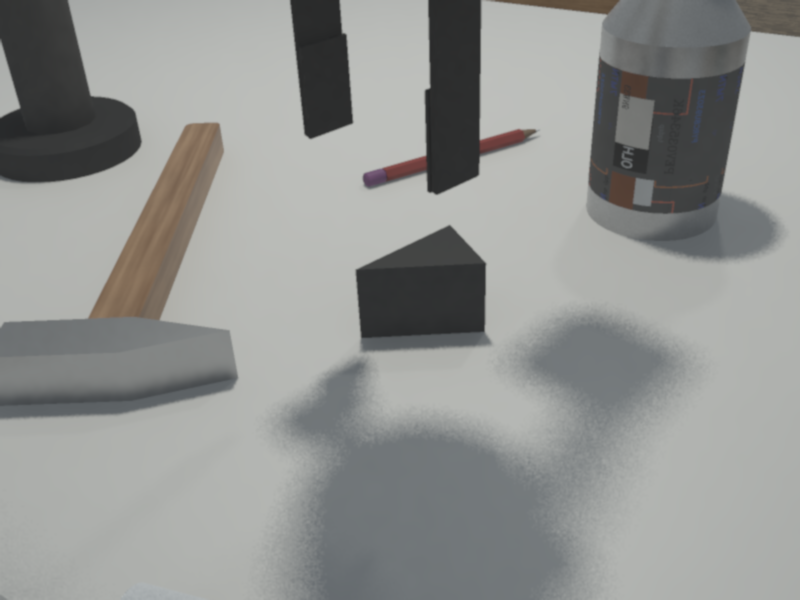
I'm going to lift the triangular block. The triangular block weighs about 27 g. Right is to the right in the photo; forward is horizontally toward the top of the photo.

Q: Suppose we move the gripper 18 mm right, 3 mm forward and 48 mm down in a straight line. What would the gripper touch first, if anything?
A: Nothing
